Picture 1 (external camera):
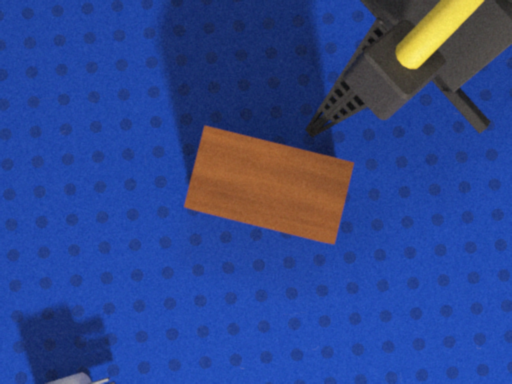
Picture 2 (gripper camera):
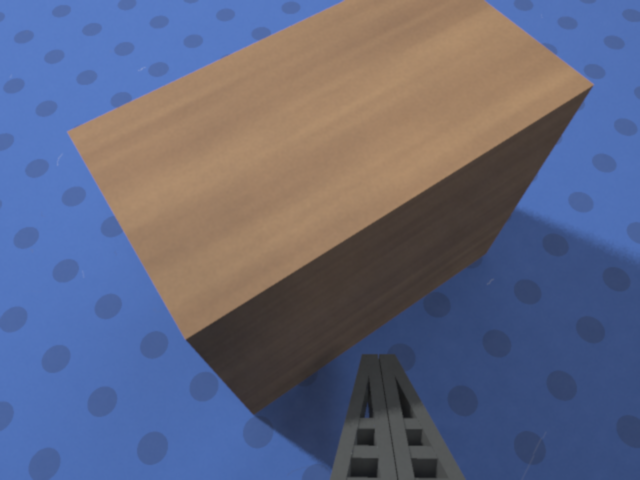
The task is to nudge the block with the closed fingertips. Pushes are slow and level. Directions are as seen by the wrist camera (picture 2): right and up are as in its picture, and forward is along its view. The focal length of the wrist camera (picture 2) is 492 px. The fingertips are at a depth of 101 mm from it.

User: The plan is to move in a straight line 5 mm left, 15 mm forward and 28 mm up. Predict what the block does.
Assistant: It slides along with almost no turn.

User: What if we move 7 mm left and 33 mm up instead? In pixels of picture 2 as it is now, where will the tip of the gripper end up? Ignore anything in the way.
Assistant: (345, 206)
